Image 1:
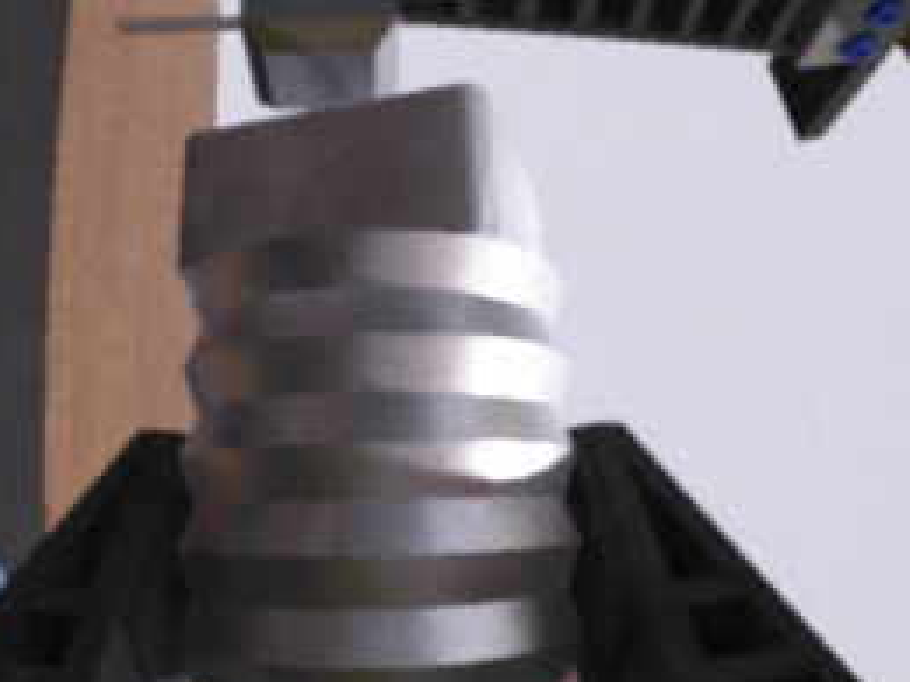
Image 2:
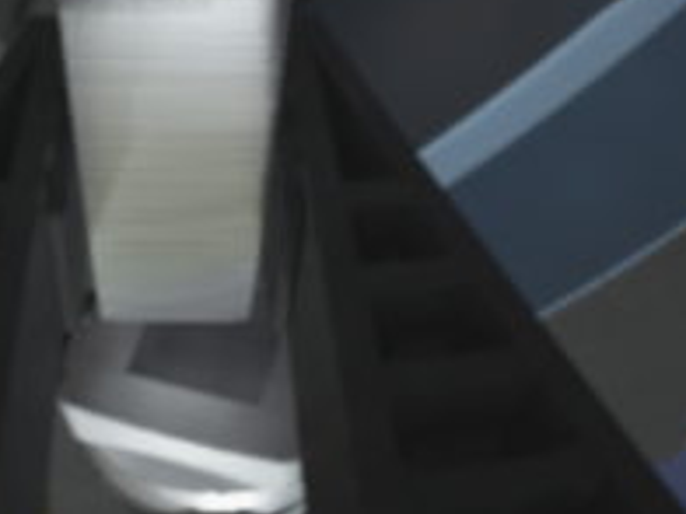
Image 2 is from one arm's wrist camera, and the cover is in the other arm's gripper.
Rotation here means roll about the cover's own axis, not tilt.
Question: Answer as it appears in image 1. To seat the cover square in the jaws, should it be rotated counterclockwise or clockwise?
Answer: Clockwise
